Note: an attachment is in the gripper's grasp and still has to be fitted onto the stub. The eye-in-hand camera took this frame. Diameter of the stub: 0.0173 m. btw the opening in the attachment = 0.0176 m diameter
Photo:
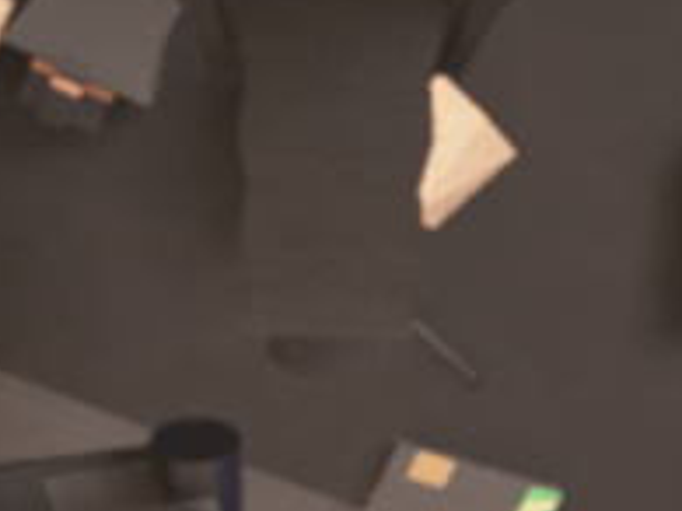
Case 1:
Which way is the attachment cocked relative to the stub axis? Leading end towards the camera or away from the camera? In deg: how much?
12.3° away
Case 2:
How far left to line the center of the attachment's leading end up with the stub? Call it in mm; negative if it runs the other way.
23
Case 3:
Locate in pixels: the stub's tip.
(194, 439)
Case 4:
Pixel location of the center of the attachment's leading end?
(323, 341)
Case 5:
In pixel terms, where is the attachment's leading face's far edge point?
(319, 306)
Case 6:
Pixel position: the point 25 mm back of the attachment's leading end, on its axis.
(328, 213)
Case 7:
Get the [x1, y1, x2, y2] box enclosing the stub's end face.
[147, 417, 241, 463]
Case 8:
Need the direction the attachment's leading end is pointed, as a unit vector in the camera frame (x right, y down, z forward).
[-0.02, 0.76, 0.65]
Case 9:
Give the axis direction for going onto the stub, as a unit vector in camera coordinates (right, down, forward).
[-0.02, 0.88, 0.48]
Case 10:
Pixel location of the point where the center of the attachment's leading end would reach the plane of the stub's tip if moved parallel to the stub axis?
(320, 438)
